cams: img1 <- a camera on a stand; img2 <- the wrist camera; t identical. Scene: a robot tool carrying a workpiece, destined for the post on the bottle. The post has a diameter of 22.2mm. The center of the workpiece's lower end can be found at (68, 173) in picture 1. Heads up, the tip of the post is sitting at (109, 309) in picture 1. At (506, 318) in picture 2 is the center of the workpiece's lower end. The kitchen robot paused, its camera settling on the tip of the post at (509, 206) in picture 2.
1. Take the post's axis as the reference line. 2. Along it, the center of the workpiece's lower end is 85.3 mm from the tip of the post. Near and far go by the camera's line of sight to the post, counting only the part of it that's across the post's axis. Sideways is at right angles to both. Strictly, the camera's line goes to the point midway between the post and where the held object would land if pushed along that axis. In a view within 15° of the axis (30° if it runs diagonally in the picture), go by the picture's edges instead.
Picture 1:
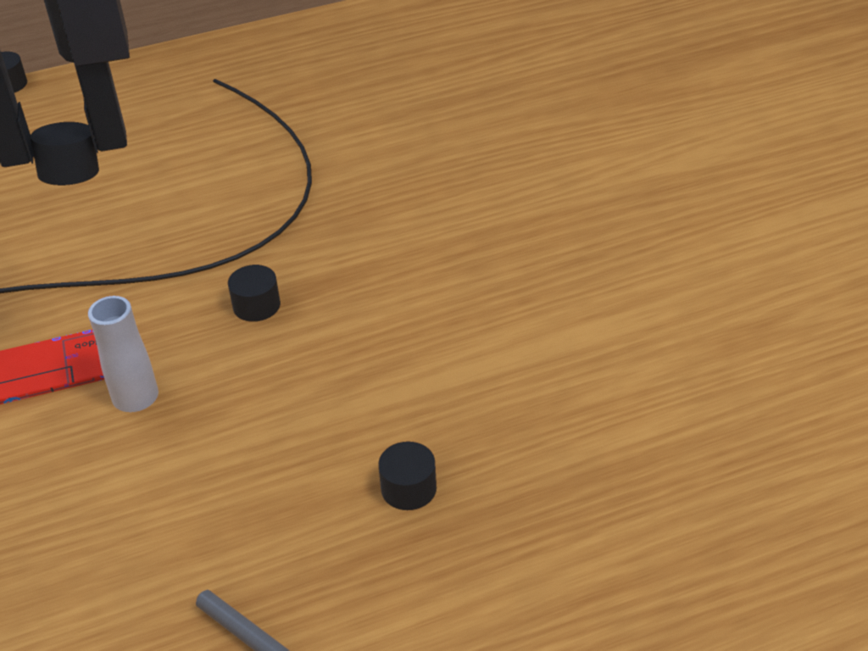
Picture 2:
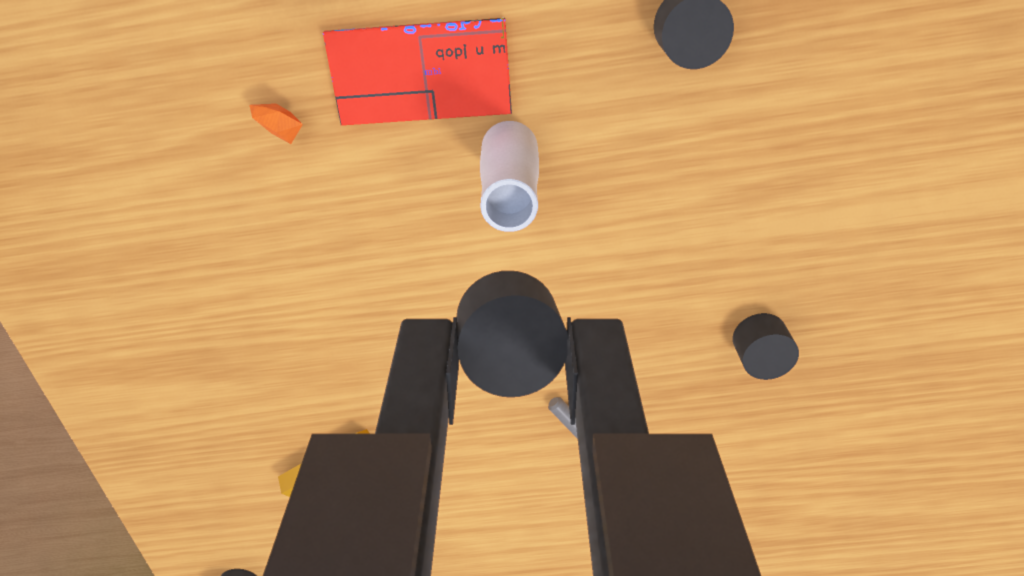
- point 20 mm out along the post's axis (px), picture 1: (100, 280)
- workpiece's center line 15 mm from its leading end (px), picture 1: (63, 143)
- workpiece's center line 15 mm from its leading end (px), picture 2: (511, 339)
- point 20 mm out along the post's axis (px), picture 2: (509, 229)
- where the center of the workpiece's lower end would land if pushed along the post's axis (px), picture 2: (508, 196)
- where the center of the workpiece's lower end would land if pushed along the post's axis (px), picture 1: (108, 304)
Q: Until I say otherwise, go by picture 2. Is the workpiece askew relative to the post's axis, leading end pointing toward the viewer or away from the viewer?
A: away
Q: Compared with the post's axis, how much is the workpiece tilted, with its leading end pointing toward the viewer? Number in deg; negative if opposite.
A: -11.0
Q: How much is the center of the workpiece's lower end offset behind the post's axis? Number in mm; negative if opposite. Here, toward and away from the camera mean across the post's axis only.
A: -4.2
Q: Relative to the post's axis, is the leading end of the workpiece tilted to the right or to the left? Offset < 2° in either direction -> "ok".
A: left
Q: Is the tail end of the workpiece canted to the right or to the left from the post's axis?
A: right
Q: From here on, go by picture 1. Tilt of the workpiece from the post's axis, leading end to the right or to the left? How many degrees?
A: 6.7° left
